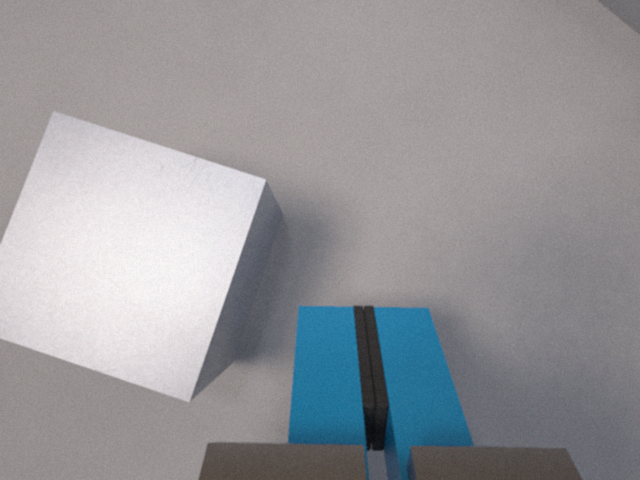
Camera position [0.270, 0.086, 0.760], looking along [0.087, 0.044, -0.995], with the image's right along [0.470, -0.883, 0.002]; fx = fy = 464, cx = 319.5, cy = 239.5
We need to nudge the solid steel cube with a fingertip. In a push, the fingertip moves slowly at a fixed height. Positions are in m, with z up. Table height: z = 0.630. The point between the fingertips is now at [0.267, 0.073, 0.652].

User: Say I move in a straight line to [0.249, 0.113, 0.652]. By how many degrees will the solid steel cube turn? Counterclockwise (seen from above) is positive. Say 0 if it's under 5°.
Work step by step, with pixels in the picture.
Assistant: The push goes from [361, 325] to [171, 309].
In the picture, it goes mostly left.
The center of mass is at [159, 258].
The push's line passes below the center of mass.
Pushing left, below the center of mass, turns it clockwise.
Answer: -34

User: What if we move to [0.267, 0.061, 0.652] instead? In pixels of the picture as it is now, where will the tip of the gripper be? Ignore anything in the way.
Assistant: [406, 349]

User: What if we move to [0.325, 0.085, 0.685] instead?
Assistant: [476, 2]

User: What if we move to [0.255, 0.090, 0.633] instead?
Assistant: [279, 328]

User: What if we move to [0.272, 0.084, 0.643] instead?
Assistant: [326, 281]
